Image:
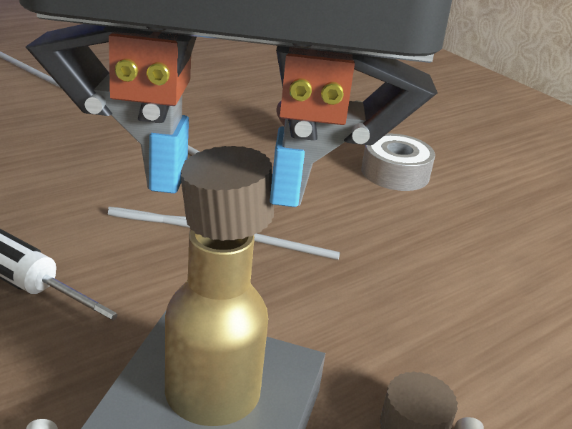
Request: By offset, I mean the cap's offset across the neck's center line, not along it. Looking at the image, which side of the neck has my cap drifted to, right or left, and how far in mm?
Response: Right, 2.1 mm
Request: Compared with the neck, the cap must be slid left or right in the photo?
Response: Left
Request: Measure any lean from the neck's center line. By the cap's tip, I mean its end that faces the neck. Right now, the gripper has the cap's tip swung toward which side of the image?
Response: Right
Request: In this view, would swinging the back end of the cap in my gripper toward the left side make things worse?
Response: Yes
